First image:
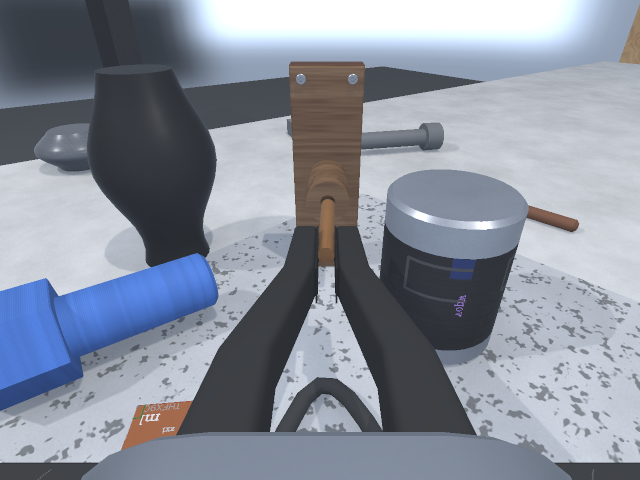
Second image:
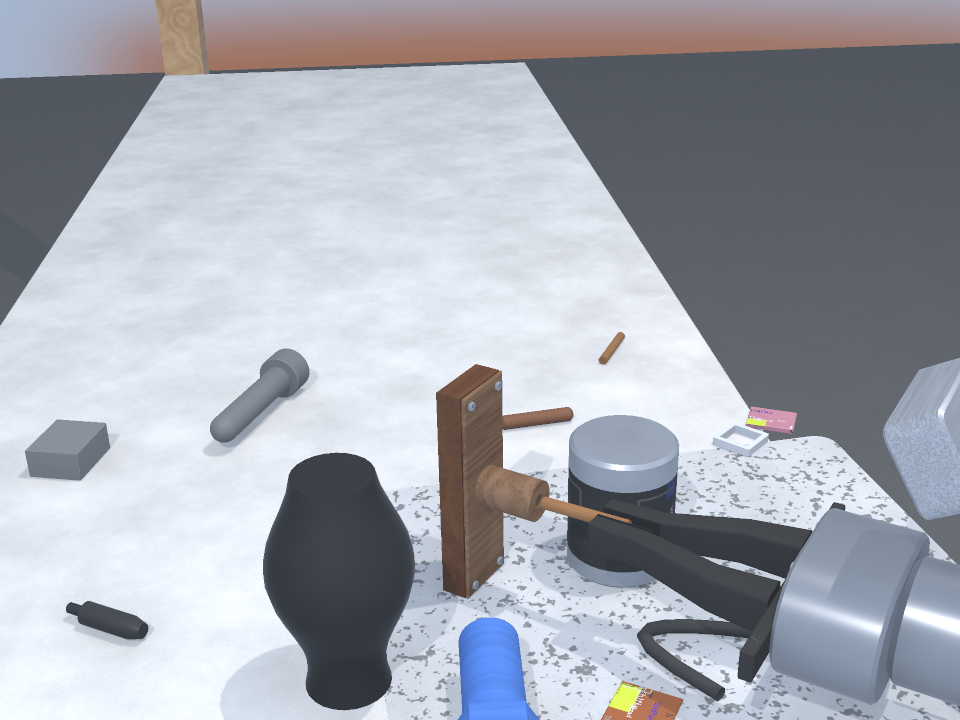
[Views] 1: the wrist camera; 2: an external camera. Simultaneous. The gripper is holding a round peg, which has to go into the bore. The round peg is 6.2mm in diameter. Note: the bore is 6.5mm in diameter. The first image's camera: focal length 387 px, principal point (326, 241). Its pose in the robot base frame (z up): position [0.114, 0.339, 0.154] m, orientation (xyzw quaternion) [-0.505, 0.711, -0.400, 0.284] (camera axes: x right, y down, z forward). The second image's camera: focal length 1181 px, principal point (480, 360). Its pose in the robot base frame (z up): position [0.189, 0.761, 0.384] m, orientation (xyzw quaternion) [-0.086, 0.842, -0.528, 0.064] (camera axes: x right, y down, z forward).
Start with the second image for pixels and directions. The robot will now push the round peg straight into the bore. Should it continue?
No. Tilt the round peg's back end 2 degrees away from the camera, pivoting on its tip. Then push it straight in.
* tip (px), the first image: (327, 205)
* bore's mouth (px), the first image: (327, 202)
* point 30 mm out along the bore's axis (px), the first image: (328, 235)
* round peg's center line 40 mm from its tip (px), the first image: (326, 248)
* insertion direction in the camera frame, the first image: [0.00, -0.52, 0.85]
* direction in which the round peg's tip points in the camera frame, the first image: [0.02, -0.48, 0.88]
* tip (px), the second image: (543, 502)
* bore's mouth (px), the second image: (539, 501)
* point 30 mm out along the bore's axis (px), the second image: (595, 518)
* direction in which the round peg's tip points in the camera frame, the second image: [-0.84, -0.18, 0.51]
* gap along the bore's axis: 3 mm
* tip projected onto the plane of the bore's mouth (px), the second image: (539, 501)
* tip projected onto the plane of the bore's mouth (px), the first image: (327, 202)
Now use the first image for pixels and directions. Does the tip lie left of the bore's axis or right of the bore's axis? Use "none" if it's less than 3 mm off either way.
none
